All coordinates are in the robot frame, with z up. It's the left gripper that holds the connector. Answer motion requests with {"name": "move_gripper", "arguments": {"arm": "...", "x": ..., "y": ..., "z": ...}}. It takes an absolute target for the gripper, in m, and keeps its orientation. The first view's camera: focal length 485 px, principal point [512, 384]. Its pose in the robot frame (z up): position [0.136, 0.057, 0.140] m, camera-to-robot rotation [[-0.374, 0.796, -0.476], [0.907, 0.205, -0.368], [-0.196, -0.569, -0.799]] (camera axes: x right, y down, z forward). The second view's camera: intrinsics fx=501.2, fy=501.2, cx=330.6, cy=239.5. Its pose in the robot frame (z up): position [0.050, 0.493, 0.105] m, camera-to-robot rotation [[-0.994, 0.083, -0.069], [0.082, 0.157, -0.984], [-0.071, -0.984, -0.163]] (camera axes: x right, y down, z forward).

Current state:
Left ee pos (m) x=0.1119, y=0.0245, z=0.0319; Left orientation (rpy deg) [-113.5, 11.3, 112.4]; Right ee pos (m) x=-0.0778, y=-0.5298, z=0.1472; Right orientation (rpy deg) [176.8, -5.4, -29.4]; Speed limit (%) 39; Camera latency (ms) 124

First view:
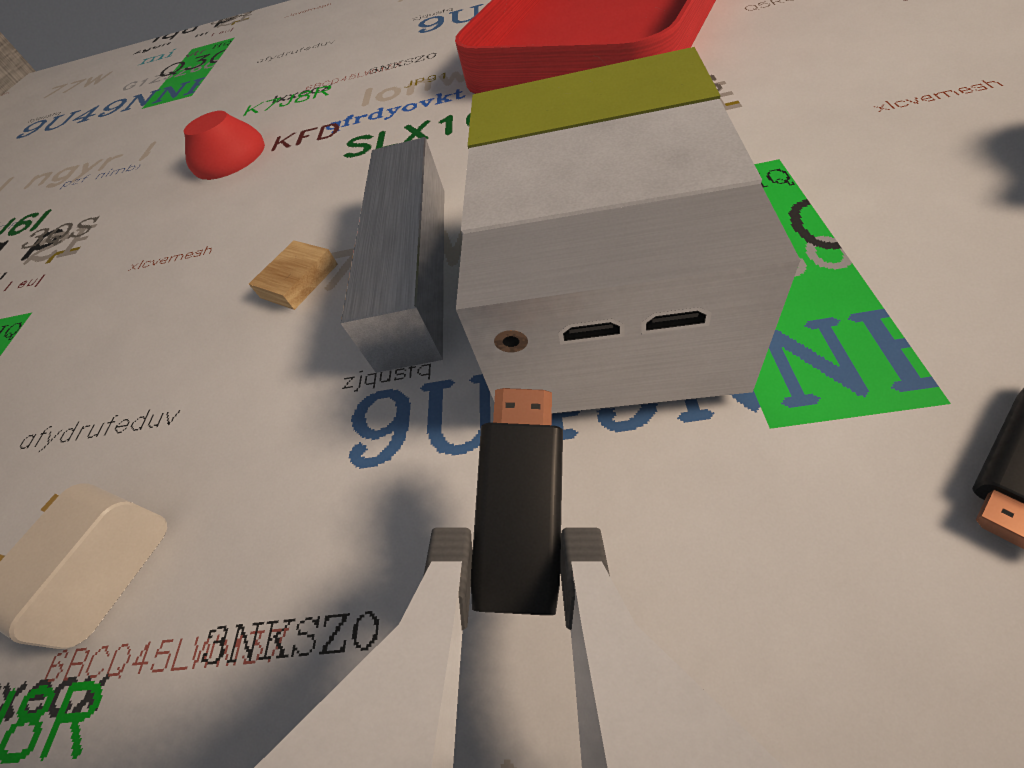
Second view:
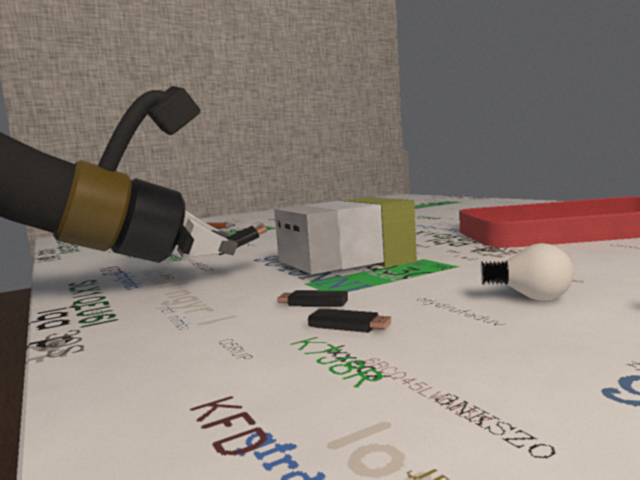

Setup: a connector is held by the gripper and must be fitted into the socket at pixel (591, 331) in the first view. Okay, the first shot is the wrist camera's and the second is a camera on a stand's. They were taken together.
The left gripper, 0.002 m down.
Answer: {"name": "move_gripper", "arguments": {"arm": "left", "x": 0.1119, "y": 0.0245, "z": 0.0299}}
